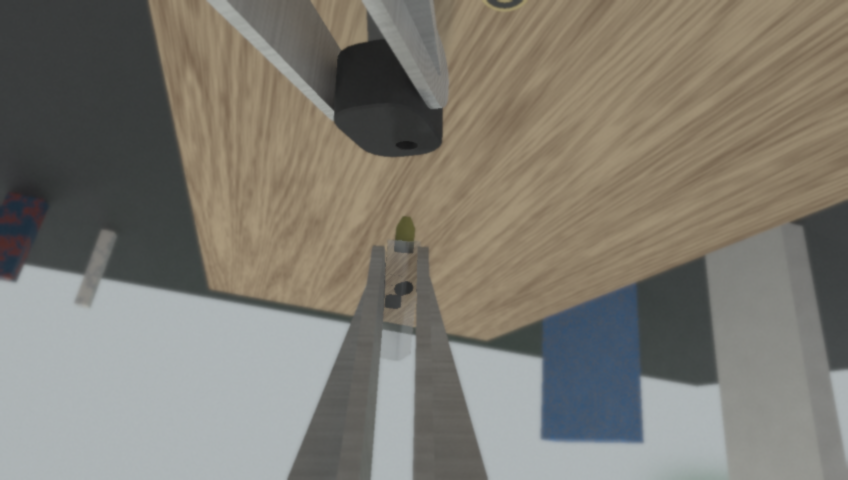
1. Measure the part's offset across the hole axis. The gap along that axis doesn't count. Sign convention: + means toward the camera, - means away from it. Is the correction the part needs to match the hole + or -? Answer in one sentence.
The correction is +.

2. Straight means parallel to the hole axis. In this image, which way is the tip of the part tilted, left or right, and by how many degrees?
Right, 3 degrees

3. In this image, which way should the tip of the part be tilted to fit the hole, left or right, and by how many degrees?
Left, 3 degrees

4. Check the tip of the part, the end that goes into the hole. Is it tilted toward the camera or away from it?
Toward the camera

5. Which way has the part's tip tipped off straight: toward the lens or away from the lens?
Toward the lens, by 15°.

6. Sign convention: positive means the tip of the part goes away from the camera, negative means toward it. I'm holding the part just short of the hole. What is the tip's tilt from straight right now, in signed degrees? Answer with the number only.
-15
